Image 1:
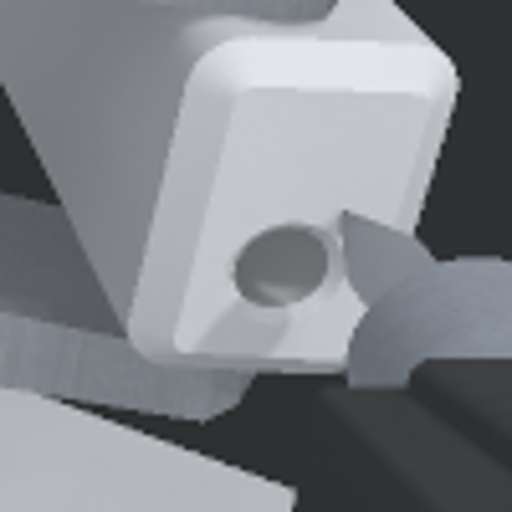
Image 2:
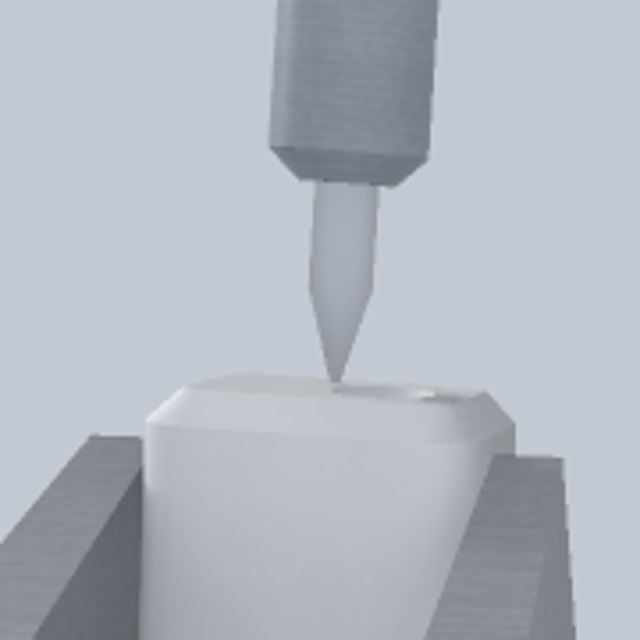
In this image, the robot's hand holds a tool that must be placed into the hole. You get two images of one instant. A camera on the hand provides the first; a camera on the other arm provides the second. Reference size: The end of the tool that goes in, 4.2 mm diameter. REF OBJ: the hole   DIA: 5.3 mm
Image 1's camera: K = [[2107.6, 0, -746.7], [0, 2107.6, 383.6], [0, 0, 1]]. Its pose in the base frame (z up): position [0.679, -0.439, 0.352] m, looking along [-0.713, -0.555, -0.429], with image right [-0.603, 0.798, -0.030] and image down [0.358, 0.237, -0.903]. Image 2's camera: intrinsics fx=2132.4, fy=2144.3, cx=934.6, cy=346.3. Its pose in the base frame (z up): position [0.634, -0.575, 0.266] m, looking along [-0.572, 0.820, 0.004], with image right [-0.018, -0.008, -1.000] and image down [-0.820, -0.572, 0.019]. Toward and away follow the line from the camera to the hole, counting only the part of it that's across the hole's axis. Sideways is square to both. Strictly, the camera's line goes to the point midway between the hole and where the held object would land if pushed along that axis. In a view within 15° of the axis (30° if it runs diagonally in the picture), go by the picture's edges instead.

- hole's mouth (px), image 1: [284, 274]
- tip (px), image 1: [345, 215]
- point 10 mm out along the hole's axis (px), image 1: [340, 357]
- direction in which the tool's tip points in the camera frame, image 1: [0.08, -0.51, 0.85]
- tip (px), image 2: [334, 382]
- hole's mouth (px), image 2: [383, 392]
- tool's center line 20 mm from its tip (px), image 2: [353, 81]
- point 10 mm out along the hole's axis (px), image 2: [390, 239]
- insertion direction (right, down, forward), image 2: [-0.06, 0.99, 0.08]
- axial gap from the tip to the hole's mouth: 0 mm
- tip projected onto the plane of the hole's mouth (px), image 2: [334, 384]
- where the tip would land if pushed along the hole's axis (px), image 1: [344, 214]

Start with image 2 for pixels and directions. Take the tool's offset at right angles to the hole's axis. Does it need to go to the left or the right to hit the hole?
right

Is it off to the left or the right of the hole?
left

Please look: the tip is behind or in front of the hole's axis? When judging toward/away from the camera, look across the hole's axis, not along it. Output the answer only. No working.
behind

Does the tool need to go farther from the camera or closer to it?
Closer to the camera, by 3 mm.
